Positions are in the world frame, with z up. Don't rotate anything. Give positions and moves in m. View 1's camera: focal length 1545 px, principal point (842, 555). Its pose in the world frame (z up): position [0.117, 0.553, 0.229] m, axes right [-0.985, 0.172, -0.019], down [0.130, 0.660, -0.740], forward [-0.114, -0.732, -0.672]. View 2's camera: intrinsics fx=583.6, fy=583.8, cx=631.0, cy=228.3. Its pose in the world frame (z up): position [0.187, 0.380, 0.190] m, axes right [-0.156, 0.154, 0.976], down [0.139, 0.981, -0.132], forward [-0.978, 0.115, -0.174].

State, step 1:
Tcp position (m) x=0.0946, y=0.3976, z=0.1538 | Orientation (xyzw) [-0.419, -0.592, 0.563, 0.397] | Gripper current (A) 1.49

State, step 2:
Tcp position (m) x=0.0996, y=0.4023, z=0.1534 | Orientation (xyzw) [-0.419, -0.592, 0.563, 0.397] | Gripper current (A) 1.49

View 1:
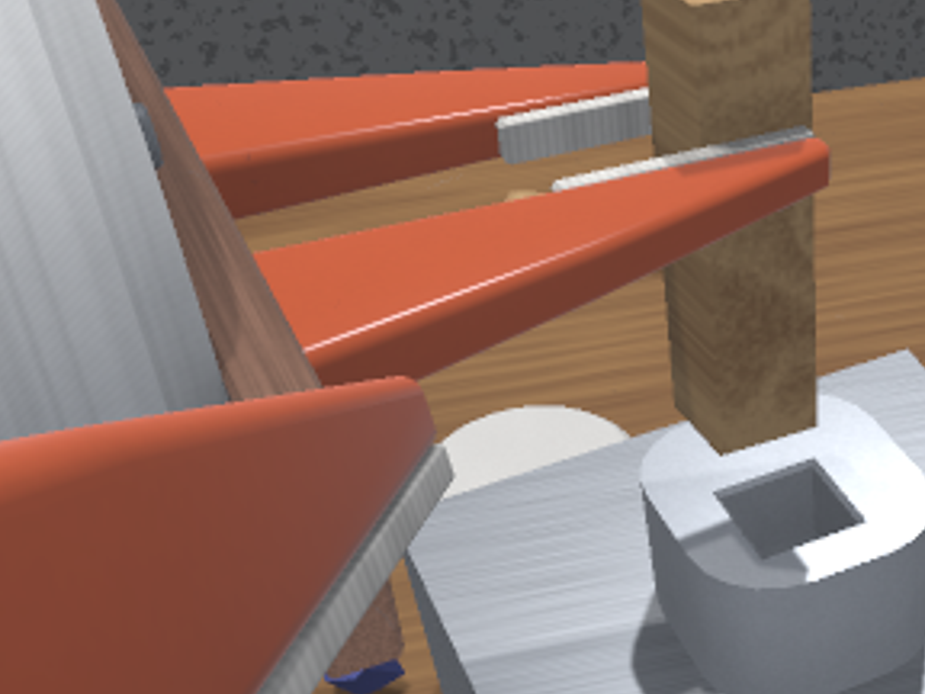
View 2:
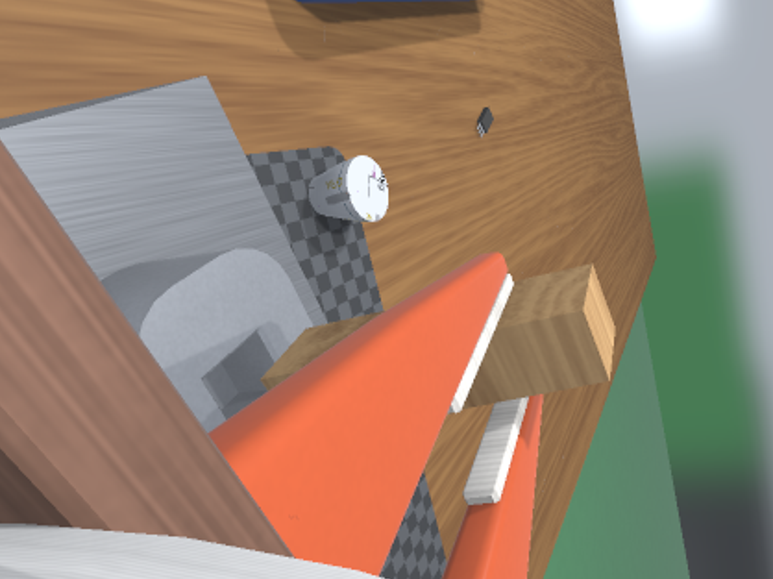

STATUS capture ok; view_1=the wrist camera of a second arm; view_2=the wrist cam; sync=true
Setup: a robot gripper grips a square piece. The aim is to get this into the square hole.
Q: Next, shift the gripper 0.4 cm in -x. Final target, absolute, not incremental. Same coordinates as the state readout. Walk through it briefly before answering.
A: Now at x=0.0996, y=0.4023, z=0.1534
Move by x=-0.0040, y=0.0000, z=0.0000
x: 0.0996 - 0.0040 = 0.0956
y: 0.4023 + 0.0000 = 0.4023
z: 0.1534 + 0.0000 = 0.1534
So: x=0.0956, y=0.4023, z=0.1534

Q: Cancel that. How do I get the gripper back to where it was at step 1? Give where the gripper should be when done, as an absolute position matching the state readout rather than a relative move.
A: x=0.0946, y=0.3976, z=0.1538
